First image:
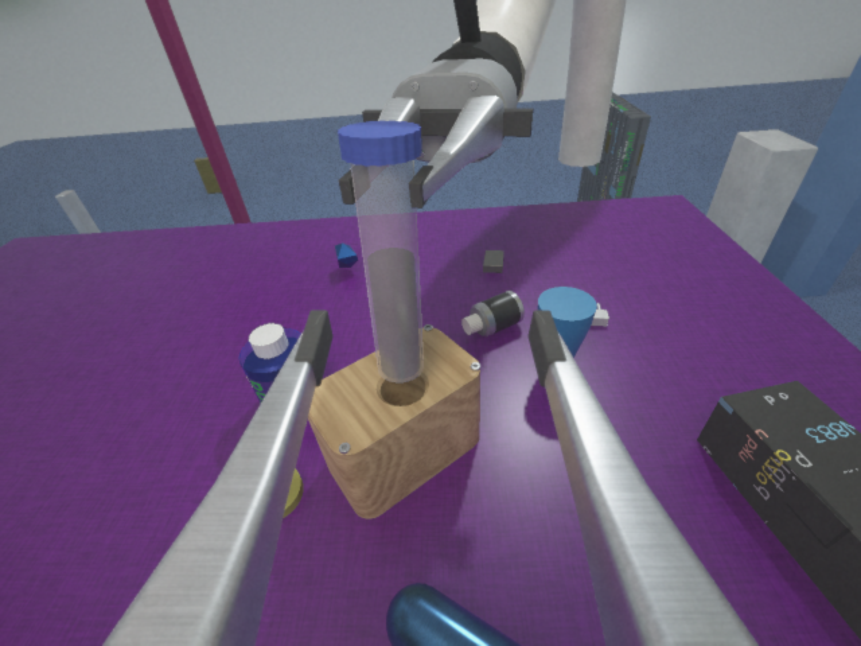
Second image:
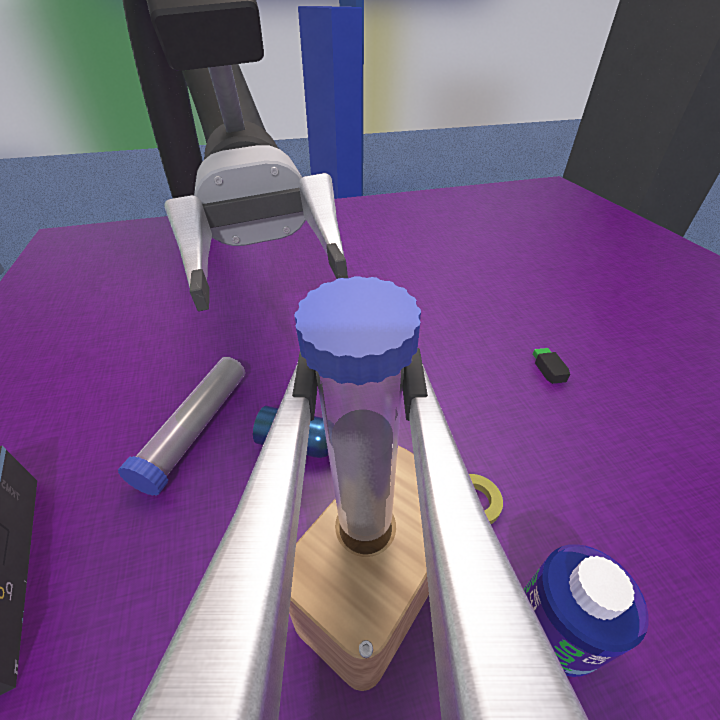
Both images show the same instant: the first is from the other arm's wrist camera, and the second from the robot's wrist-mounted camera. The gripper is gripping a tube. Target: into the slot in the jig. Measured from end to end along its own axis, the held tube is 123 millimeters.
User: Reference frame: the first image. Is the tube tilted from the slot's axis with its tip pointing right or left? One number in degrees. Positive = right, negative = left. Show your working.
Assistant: Tip at (401, 367)
50 mm back along its center line: (394, 291)
If it were straight, that would be at (389, 294)
The difference has a component of 5.7 px right
At about 2.08 px/mm, that's 5.7 / 2.08 = 2.7 mm
Its top leans asin(2.7 / 50) = 3° that way, so its tip points left
Answer: -3
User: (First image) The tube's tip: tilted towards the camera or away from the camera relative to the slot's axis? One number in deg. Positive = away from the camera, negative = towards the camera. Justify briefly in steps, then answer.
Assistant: Tip at (401, 367)
50 mm back along its center line: (394, 291)
If it were straight, that would be at (389, 294)
The difference has a component of 3.2 px away from the camera
At about 1.19 px/mm, that's 3.2 / 1.19 = 2.7 mm
Its top leans asin(2.7 / 50) = 3° that way, so its tip points towards the camera
Answer: -3
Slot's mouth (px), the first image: (402, 385)
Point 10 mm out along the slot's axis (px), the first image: (400, 373)
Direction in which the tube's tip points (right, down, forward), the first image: [0.03, 0.81, 0.59]
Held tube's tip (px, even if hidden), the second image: (365, 514)
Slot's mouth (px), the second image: (365, 525)
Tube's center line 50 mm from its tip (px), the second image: (363, 460)
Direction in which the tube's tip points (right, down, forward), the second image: [0.03, 0.69, 0.72]
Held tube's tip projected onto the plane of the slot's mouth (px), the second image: (365, 527)
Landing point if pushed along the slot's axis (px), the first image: (403, 384)
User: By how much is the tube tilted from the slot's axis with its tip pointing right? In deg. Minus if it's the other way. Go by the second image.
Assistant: +1
